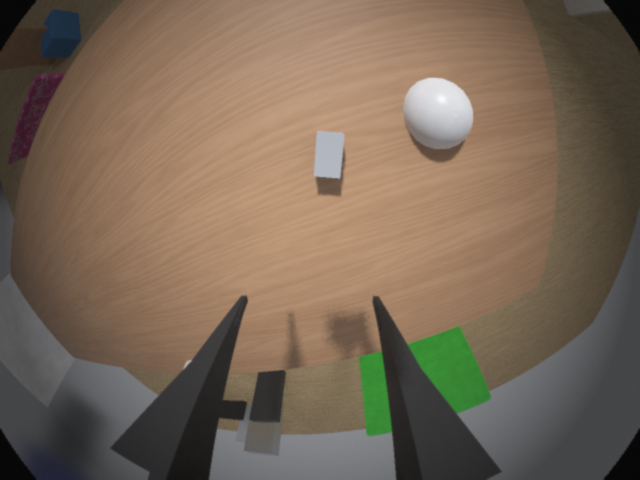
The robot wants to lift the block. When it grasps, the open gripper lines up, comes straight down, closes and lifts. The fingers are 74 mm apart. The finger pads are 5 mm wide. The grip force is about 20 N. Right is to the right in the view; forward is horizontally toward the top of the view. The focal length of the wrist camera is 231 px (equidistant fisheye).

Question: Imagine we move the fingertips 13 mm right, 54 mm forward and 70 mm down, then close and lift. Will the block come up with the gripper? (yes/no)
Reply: no

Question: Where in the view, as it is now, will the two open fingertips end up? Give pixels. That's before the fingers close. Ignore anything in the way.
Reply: (281, 177) and (380, 176)

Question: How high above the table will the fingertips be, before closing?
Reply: 29 mm
